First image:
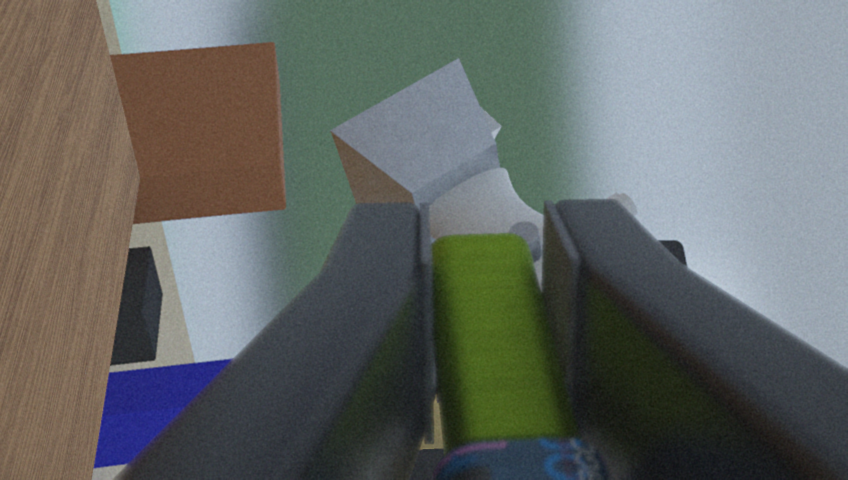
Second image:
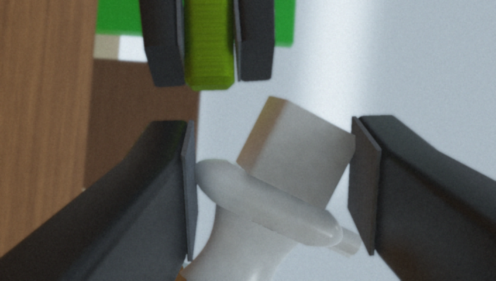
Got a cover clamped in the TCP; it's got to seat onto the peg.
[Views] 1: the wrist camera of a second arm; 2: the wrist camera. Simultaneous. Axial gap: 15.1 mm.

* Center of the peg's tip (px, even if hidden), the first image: (476, 257)
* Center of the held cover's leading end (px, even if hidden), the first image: (603, 349)
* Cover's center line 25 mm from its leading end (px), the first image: (520, 261)
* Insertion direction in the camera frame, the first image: [0.06, 0.56, -0.83]
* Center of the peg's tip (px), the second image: (210, 87)
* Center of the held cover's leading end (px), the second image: (313, 116)
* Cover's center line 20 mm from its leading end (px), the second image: (274, 193)
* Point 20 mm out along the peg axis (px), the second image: (211, 156)
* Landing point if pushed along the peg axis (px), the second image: (310, 52)
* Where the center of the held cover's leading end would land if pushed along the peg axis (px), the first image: (623, 410)
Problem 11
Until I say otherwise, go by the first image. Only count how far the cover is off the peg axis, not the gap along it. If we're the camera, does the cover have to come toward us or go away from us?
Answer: toward us
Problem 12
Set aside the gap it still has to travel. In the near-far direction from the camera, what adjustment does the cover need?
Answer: Move it nearer the camera.
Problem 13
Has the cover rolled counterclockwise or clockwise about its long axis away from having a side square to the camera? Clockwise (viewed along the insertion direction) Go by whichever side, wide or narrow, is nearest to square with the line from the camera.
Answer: Counterclockwise
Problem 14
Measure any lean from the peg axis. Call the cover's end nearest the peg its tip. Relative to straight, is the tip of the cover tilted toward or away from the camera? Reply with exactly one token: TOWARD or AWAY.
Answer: AWAY
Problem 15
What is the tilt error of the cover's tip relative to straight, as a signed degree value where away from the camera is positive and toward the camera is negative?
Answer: +18.6°
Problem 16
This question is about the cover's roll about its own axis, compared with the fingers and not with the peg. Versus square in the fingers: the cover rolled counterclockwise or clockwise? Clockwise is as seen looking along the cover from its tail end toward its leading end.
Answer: Clockwise
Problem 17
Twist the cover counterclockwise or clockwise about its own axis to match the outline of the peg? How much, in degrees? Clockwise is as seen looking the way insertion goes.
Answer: 15.1° counterclockwise
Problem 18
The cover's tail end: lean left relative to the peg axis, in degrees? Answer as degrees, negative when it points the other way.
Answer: 24.4
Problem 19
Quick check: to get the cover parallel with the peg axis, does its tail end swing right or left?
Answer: Right
